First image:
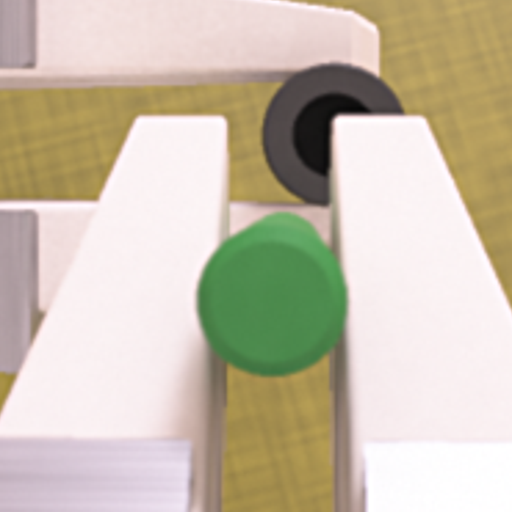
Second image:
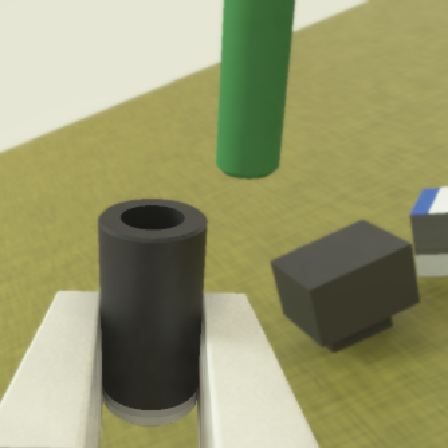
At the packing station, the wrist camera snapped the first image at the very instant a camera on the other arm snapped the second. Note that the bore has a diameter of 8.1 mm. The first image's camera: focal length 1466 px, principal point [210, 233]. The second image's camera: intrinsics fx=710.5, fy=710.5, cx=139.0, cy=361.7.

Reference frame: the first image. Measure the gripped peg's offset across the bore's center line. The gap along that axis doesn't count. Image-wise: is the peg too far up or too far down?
Too far down
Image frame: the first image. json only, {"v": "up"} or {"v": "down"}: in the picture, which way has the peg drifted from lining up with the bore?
{"v": "down"}
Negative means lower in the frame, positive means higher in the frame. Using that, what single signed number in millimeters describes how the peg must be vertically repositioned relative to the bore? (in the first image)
+10.7 mm
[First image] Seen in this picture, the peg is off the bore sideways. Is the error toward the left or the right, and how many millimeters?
Toward the left, 4.9 mm
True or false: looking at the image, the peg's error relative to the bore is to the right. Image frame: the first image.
False
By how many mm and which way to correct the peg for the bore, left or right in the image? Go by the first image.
4.9 mm right
